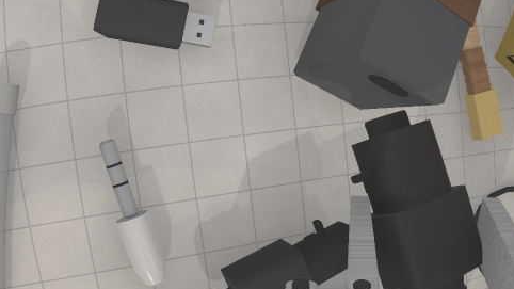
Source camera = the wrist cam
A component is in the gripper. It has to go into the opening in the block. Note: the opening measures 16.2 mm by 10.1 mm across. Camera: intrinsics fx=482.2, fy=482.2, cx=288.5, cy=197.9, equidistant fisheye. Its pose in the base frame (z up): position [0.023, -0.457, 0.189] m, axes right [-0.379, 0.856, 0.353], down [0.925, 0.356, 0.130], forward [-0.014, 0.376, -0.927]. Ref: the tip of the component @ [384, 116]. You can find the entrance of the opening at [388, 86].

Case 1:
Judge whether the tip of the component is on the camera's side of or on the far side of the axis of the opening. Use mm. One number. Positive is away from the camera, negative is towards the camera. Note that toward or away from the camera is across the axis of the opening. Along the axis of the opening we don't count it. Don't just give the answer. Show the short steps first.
Leading end at [384, 116], opening at [388, 86]
Gap along the axis ≈ 10.0 mm
Pushed straight in, it lands at [394, 89]
Its miss has a component of 1.2 px away from the camera
Scale that way ≈ 0.88 px/mm
Offset = 1.2 / 0.88 = 1.4 mm
Answer: 1.4
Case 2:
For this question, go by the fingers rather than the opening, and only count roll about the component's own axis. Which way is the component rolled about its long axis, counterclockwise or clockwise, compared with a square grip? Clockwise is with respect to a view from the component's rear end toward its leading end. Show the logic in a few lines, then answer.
Across its leading end, its midline runs from [367, 121] to [401, 111]
Square in the fingers, that would run from [364, 123] to [405, 109]
So it's rolled about 27° clockwise
Answer: clockwise
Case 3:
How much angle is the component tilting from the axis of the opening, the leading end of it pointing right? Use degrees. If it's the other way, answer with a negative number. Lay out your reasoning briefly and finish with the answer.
Leading end at [384, 116]
50 mm back along its center line: [429, 256]
If it were straight, that would be at [329, 255]
The difference has a component of 95.3 px right
At about 2.95 px/mm, that's 95.3 / 2.95 = 32.3 mm
Its rear end leans asin(32.3 / 50) = 40° that way, so its leading end points left
Answer: -40
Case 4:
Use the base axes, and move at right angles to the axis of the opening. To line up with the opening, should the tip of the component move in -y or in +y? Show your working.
Move right ≈ -2.4 mm, along [0.00, 0.88, 0.48]
Move away from the camera ≈ -1.4 mm, along [0.00, 0.48, -0.88]
y: -2.4 × 0.88 + -1.4 × 0.48 = -2.8 mm
Answer: -y
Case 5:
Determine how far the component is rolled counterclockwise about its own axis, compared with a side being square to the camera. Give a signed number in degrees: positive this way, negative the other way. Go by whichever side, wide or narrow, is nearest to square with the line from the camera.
-35
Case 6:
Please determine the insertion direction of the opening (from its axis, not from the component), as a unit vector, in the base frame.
[-1.00, 0.00, 0.00]
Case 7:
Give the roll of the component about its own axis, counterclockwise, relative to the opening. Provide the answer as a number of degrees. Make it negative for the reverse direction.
0
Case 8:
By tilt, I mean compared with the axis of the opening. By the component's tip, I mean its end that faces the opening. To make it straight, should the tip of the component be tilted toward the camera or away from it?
The tip should be tilted 10° away from the camera.
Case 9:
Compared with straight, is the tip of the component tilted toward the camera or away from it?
The tip is tilted 10° toward the camera.
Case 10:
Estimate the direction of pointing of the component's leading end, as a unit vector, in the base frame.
[-0.75, -0.63, -0.19]
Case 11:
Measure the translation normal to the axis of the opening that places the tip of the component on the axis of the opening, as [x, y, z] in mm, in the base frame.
[0.0, -2.8, 0.1]
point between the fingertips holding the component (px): [423, 222]
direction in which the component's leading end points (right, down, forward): [-0.32, -0.95, -0.05]
